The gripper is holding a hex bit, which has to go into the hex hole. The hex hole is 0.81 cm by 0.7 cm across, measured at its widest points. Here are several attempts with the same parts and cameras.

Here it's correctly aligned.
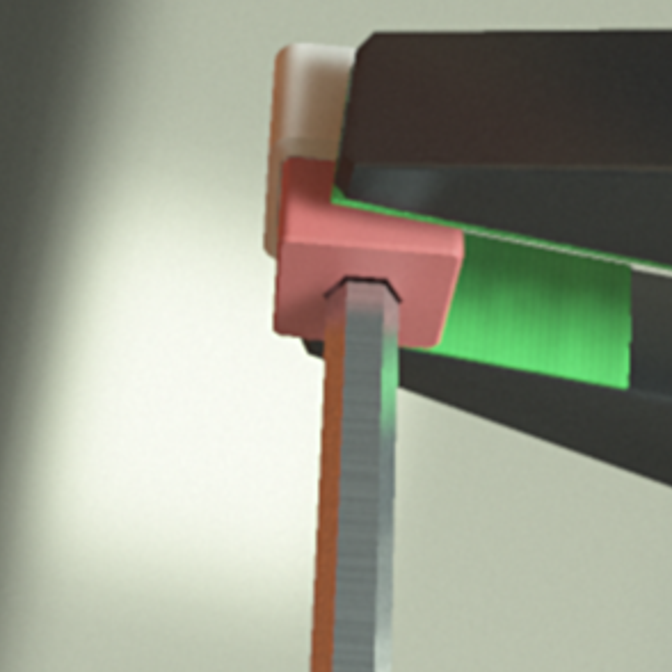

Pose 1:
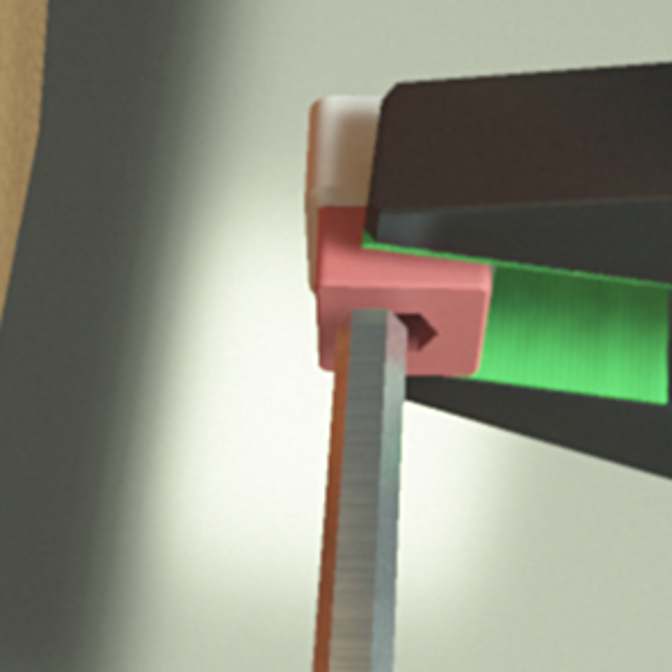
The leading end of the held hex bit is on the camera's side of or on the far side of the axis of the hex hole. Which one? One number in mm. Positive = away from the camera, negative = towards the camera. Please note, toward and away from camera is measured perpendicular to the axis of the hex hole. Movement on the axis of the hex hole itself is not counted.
-3.0
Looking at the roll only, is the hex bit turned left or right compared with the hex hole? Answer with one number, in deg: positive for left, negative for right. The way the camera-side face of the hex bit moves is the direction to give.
3
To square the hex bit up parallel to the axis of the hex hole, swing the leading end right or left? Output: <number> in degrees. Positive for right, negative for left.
-1
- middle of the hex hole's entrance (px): (400, 333)

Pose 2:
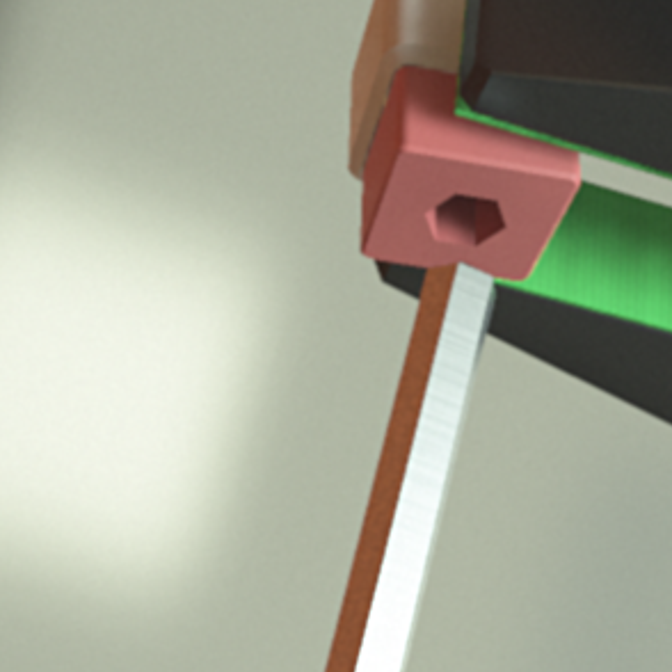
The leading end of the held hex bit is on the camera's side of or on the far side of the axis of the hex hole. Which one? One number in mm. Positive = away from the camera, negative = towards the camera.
1.3
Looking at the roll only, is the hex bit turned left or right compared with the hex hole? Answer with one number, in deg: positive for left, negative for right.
-10
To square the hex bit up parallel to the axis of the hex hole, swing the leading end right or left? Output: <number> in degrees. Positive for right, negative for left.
-13
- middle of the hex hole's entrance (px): (465, 220)

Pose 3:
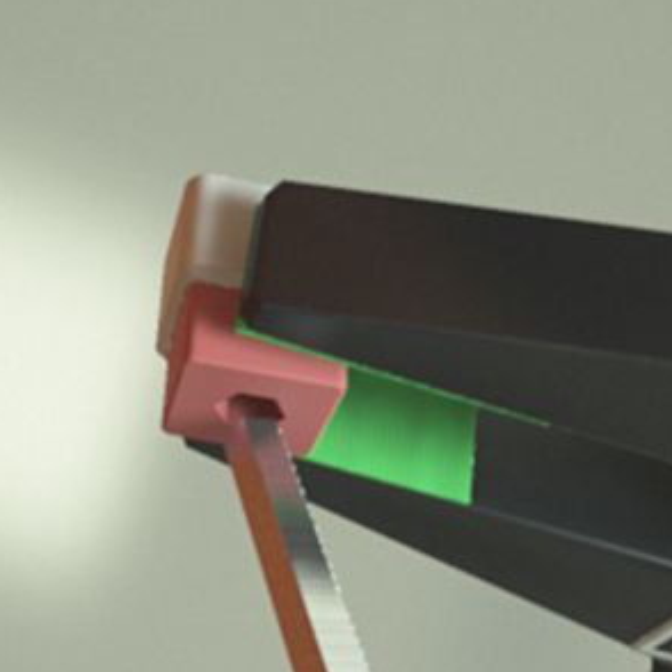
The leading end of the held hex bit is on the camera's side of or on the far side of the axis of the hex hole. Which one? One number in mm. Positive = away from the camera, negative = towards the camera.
2.7
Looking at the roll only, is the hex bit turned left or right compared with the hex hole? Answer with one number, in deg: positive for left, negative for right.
1
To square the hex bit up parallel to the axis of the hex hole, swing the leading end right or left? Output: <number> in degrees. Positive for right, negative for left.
12
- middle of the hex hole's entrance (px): (250, 411)

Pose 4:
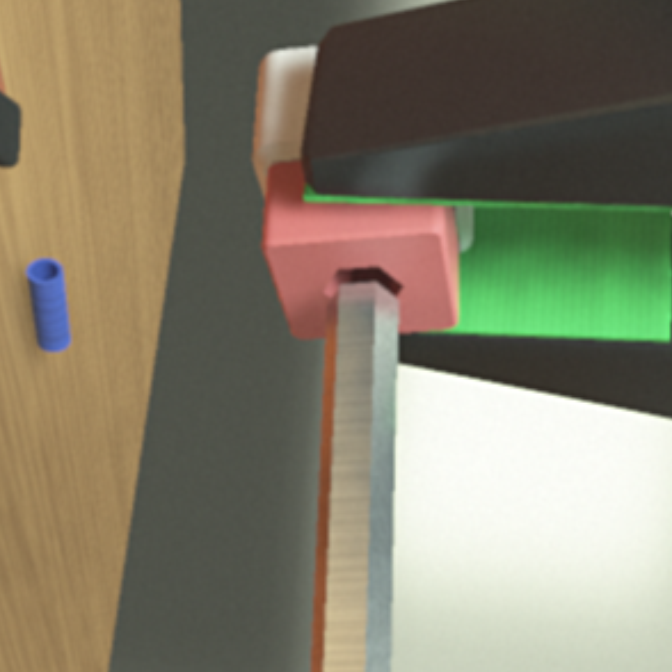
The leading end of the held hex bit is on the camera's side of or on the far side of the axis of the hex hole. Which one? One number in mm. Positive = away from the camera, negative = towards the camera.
0.0
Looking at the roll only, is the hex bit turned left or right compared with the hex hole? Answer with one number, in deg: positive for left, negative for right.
0
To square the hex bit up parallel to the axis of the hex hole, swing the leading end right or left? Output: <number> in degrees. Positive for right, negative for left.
0
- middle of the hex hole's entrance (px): (363, 289)

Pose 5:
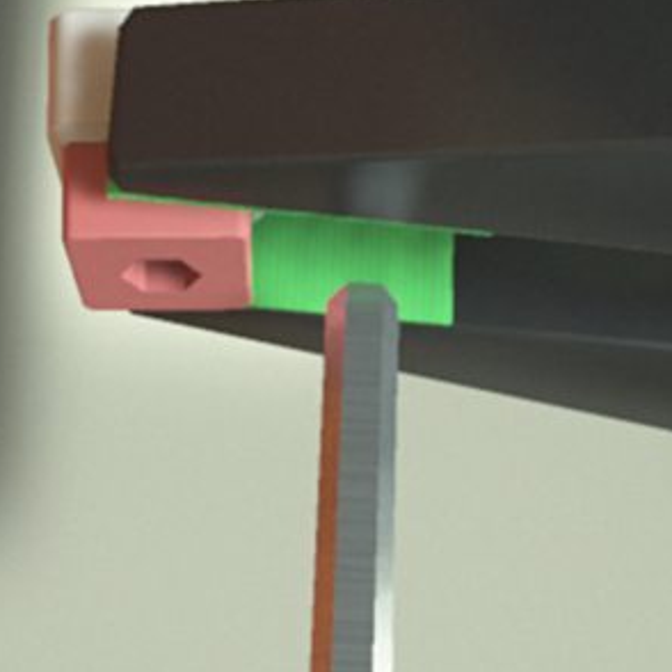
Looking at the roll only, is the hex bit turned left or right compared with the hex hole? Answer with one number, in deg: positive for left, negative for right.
-1
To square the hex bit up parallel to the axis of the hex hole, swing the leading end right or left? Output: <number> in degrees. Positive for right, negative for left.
-4
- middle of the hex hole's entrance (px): (161, 275)

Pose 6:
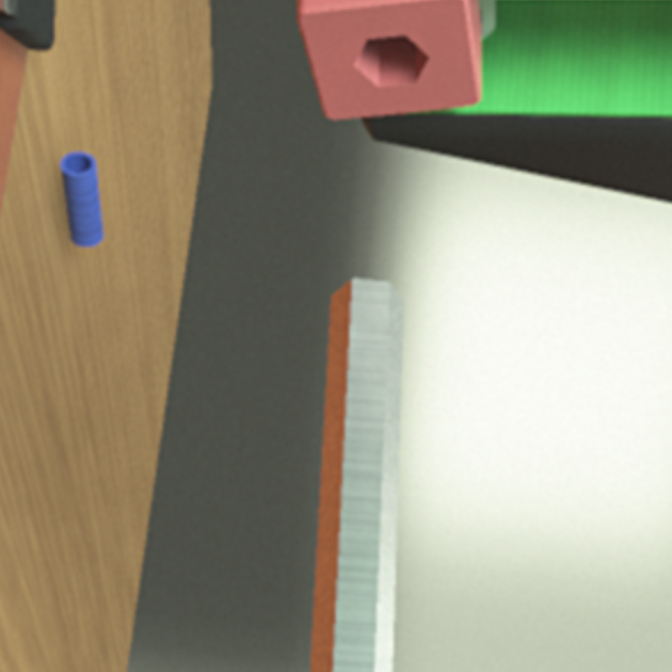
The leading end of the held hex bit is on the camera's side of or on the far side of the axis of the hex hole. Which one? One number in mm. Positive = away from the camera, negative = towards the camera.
0.7
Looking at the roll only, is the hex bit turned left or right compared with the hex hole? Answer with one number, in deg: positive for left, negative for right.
-16
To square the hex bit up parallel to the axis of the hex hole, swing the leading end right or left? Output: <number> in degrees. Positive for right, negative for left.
0
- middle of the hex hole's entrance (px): (391, 61)

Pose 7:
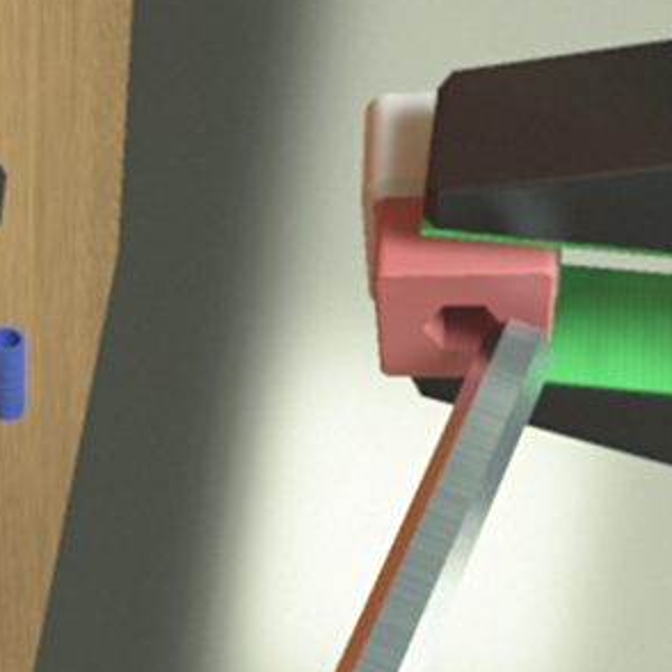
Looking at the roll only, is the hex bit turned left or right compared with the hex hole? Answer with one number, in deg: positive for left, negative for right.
-9
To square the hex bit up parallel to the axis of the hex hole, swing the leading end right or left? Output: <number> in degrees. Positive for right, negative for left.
-20
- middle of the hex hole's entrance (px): (463, 328)
